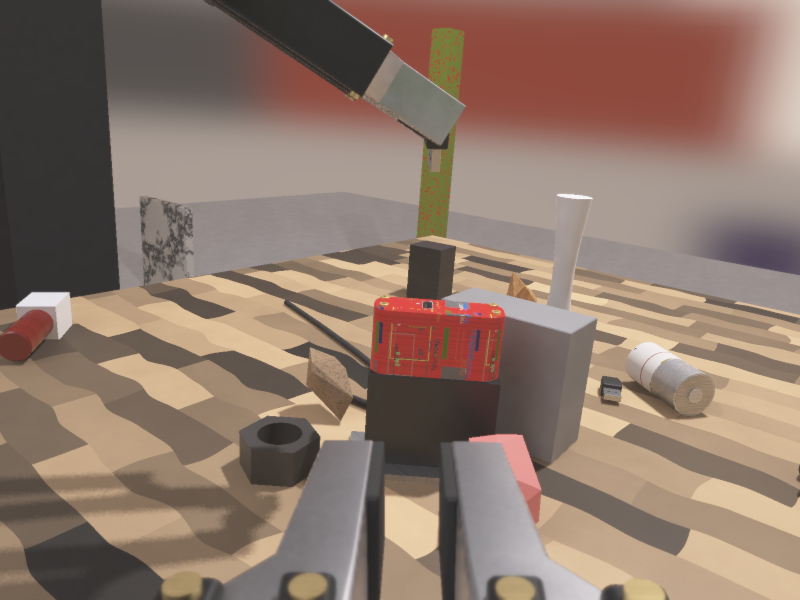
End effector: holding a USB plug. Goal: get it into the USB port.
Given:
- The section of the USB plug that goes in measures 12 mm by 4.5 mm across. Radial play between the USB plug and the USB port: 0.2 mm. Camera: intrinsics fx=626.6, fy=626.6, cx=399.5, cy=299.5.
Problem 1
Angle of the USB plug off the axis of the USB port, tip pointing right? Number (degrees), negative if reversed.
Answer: -1
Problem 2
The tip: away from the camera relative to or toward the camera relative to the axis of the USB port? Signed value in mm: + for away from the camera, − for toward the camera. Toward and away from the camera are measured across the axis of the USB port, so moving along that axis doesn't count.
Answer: -3
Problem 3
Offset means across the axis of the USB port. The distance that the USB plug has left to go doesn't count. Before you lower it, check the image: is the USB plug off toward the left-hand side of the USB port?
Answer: Yes
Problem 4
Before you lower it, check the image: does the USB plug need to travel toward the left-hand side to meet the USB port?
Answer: No
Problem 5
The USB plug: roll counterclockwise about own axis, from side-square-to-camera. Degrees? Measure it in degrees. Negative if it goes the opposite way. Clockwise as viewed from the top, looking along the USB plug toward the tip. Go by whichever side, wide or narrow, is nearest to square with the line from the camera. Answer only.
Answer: 10
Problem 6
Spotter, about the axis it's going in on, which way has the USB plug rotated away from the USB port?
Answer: Counterclockwise
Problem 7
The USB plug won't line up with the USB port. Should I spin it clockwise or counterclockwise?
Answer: Spin it 8° clockwise.
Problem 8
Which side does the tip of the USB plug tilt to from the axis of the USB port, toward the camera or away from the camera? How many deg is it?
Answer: Away, 18°
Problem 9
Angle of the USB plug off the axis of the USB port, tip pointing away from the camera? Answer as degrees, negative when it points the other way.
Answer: 18
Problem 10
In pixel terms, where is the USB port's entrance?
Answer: (427, 305)
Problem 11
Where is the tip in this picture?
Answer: (433, 167)
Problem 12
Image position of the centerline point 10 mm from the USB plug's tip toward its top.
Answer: (435, 148)
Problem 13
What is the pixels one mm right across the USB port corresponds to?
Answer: 1.9
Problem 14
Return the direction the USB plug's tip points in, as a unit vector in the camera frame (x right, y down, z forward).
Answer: [-0.05, 0.82, 0.56]
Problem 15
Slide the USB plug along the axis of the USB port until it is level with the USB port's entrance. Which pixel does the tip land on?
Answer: (422, 306)
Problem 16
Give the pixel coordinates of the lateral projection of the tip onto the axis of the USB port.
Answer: (439, 167)
